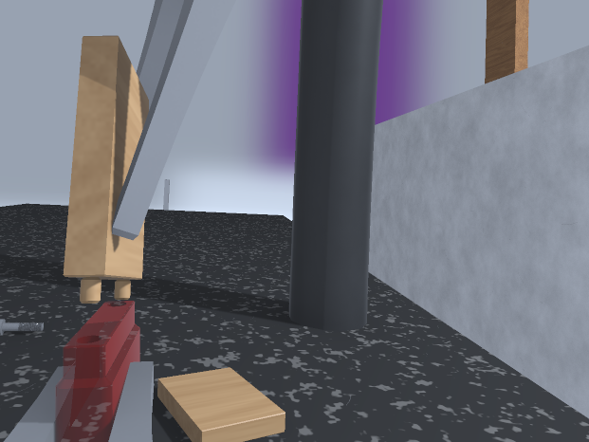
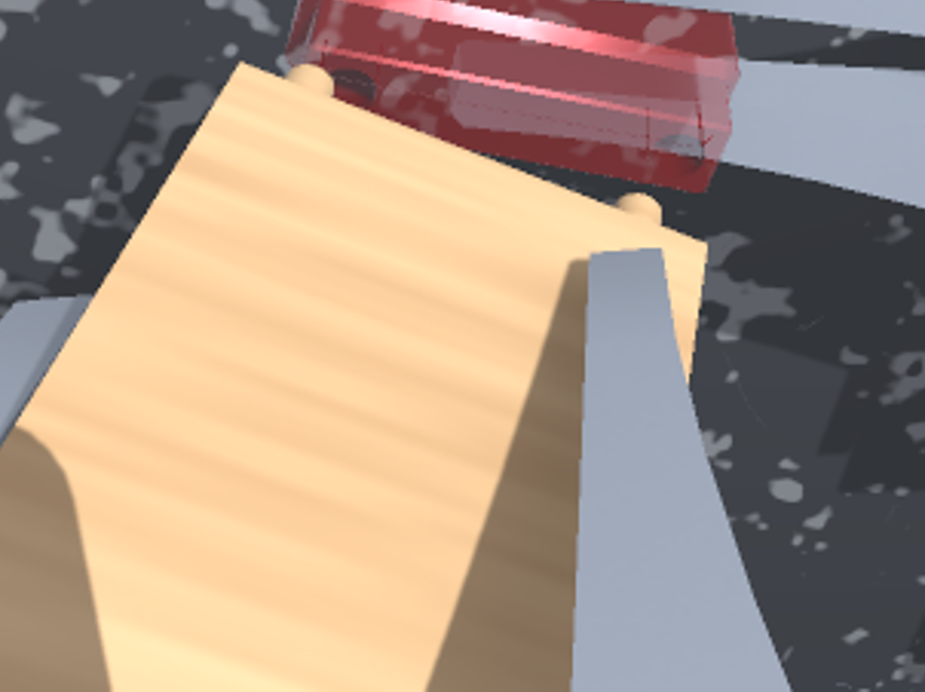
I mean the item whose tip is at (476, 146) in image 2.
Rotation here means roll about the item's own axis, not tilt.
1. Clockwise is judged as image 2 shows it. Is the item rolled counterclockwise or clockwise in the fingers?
Clockwise
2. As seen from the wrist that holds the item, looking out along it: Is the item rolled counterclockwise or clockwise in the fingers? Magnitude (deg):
24° clockwise
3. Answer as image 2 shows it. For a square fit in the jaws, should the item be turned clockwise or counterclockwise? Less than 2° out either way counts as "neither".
Counterclockwise
